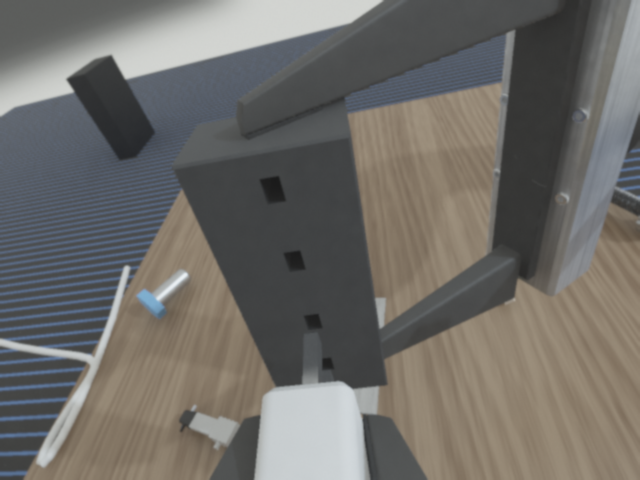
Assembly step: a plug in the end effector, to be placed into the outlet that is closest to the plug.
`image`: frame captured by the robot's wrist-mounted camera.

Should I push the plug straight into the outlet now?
Not yet. Swing the plug's tail end 5° towards the camera, pivoting on its tip. Then push it straight in.

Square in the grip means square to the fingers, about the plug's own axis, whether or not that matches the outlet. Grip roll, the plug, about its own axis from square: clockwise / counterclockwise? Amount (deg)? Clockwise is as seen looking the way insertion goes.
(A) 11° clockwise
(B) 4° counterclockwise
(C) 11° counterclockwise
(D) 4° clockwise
C

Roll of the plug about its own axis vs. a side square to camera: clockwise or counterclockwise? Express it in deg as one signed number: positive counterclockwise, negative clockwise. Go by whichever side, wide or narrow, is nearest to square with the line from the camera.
+10

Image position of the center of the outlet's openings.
(320, 344)

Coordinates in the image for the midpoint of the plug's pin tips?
(319, 356)

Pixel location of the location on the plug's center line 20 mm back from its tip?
(320, 423)

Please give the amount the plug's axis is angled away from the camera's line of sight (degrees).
60

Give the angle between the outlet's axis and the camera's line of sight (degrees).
53

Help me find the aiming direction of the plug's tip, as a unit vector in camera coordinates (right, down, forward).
[-0.01, -0.69, 0.73]

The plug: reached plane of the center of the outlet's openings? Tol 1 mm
No

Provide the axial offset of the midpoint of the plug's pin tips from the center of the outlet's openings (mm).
5

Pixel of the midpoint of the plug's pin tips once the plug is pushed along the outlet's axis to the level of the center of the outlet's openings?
(319, 344)
